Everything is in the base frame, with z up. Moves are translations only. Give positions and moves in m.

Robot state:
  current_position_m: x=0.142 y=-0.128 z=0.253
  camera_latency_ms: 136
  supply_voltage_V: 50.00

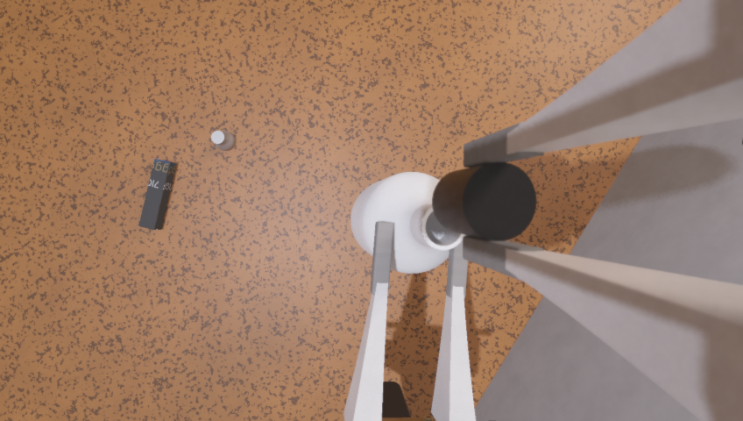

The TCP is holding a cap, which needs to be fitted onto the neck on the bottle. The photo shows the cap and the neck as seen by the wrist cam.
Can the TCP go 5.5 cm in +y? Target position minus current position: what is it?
x=0.000 y=0.055 z=0.000
